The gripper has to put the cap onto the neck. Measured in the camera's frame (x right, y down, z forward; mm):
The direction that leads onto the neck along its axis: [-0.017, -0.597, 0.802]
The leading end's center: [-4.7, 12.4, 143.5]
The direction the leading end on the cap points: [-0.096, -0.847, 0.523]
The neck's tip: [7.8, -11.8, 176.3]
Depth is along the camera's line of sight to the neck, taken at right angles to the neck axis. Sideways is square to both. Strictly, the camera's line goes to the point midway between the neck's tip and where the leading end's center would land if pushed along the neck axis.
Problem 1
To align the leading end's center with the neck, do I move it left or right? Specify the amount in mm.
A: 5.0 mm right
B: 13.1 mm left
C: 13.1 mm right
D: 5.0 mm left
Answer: C
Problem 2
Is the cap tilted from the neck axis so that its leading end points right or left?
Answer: Left
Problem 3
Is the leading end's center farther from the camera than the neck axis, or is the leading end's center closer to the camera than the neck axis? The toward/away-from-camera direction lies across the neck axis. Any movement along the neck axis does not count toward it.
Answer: Closer
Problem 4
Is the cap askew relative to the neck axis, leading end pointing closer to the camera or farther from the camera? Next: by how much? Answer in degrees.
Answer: 22° closer
